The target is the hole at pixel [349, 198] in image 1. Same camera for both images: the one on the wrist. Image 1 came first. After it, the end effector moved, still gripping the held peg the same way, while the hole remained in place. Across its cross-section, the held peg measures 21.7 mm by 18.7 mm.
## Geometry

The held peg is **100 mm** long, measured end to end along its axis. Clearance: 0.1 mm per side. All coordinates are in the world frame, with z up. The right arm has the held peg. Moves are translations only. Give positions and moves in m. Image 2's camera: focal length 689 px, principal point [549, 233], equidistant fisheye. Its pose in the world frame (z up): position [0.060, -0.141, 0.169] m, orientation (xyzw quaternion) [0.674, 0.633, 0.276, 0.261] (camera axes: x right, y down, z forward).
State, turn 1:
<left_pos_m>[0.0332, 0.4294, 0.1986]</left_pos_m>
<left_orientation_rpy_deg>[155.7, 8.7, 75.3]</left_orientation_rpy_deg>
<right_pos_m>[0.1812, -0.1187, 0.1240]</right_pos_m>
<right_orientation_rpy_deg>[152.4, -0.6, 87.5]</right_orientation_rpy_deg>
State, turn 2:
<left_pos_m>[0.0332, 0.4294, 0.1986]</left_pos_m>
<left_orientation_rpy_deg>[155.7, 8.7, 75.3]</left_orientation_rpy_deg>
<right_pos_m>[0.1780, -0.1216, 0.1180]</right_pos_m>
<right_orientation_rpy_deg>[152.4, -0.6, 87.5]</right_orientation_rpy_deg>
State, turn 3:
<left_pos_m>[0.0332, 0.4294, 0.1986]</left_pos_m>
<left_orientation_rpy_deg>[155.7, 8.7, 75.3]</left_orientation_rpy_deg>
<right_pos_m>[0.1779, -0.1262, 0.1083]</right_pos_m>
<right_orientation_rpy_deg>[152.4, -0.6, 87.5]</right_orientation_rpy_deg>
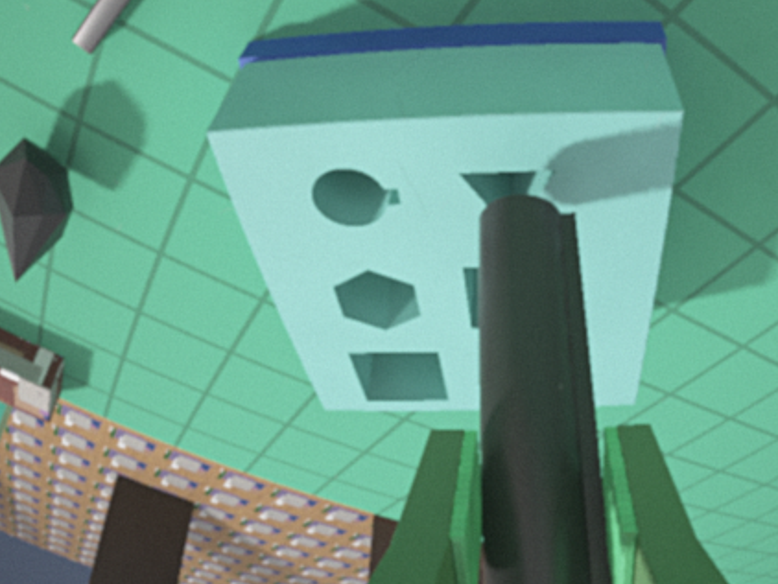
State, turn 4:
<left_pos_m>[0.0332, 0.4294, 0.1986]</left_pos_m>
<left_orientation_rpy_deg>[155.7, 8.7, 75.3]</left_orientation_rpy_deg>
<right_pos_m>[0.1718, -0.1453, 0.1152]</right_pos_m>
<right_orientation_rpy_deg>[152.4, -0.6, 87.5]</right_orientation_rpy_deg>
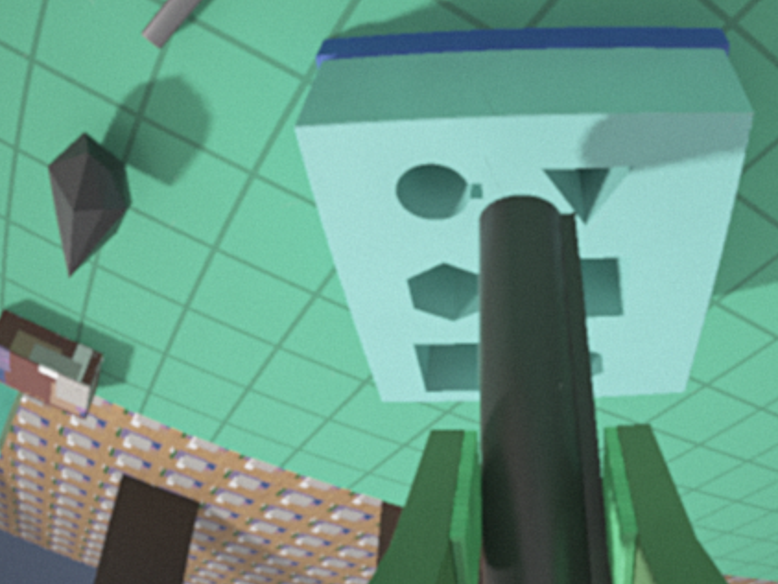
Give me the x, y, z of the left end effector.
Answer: [0.0332, 0.4294, 0.1986]
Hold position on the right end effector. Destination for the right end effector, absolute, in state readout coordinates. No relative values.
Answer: [0.1718, -0.1453, 0.1152]
